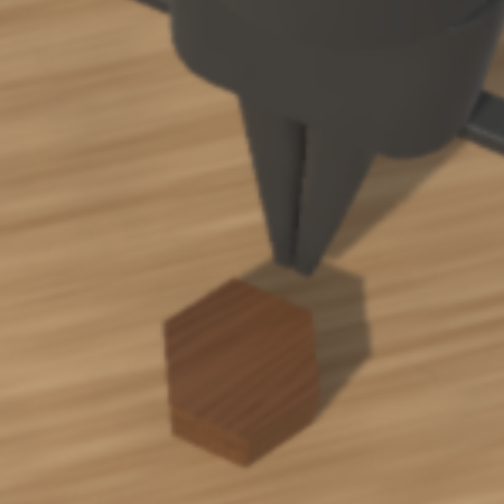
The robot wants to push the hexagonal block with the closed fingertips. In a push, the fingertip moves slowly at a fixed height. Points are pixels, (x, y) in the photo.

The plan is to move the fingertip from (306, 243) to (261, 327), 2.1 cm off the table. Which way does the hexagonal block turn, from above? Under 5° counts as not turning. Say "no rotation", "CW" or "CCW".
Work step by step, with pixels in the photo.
In the photo, it goes mostly down.
The center of mass is at (239, 374). Projected to the push's height, it's at (240, 365).
The push's line passes through the center of mass.
Pushing down, through the center of mass, slides it with almost no turn.
Answer: no rotation
